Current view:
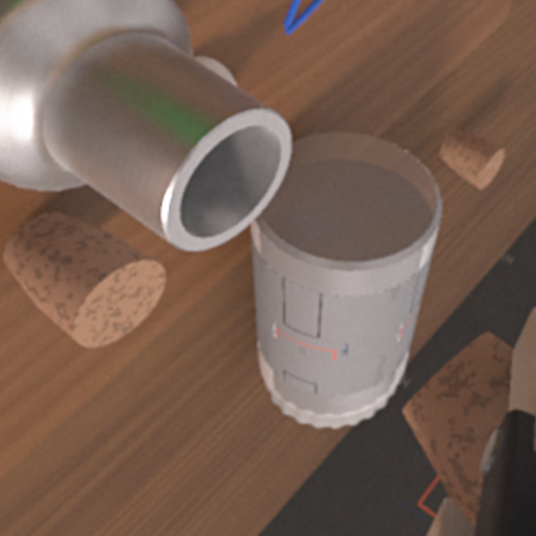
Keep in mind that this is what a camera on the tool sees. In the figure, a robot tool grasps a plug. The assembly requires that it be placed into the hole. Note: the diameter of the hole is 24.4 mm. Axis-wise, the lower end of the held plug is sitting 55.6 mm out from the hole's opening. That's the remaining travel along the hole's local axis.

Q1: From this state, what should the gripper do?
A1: Tilt the plug's tail end 13° up in the image and 4° toward the camera, pivoting on its leading end. Shift the plug 5.9 mm up in the image and 11.6 mm away from the camera. Then push it straight in.
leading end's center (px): (446, 371)
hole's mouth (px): (233, 182)
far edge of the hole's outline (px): (260, 202)
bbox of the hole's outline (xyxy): [179, 125, 281, 237]
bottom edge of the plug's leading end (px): (403, 411)
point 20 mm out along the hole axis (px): (316, 239)
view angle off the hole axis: 59°
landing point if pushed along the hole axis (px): (181, 187)
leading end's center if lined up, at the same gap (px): (476, 347)
